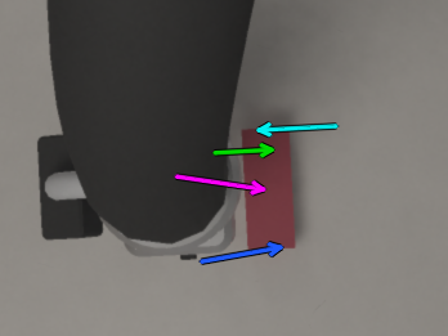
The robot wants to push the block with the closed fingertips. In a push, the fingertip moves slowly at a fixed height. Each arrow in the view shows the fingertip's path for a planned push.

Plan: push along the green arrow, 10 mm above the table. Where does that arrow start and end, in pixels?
From (215, 152) to (271, 149)

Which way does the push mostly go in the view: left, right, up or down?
right

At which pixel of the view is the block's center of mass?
(268, 188)

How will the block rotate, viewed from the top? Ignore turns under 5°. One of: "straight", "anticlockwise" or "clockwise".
clockwise
